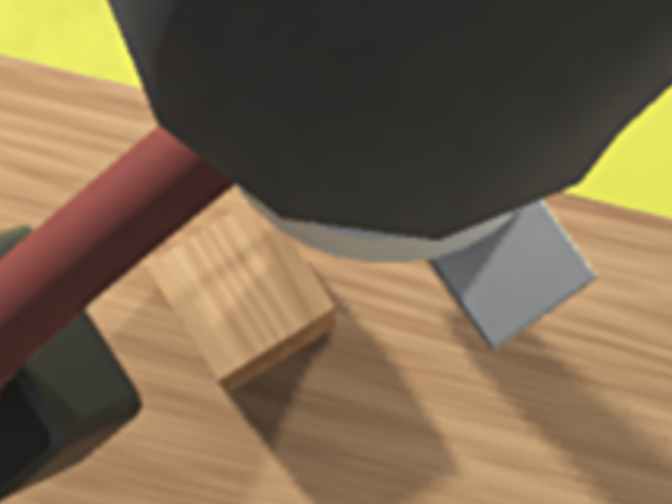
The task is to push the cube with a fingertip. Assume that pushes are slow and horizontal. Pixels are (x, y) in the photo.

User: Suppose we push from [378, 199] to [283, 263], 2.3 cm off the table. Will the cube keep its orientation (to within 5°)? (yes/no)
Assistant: yes
